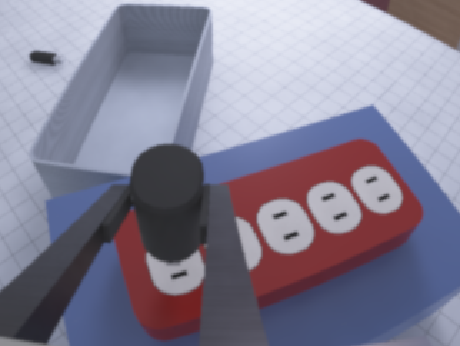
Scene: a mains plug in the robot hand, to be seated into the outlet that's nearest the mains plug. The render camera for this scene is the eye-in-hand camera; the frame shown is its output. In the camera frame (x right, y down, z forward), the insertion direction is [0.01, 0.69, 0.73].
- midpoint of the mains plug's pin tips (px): (174, 251)
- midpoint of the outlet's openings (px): (175, 263)
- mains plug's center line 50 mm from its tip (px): (168, 190)
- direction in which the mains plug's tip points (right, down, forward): [-0.05, 0.68, 0.74]
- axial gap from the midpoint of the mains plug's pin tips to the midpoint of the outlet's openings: 10 mm
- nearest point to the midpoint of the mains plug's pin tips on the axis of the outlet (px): (172, 253)
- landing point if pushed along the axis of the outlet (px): (176, 261)
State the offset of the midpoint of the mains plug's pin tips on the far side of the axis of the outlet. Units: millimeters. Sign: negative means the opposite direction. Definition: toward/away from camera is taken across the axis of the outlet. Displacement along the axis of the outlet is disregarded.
1
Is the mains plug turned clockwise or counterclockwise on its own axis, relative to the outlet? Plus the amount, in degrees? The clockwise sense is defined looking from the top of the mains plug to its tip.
clockwise, 20.1 degrees
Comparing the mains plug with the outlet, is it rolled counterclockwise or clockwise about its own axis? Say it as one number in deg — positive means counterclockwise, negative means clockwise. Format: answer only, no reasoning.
-20.1
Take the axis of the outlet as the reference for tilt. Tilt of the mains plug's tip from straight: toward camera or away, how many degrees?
Away, 1.8°
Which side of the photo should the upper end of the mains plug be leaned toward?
The left.
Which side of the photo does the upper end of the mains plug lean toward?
The right.
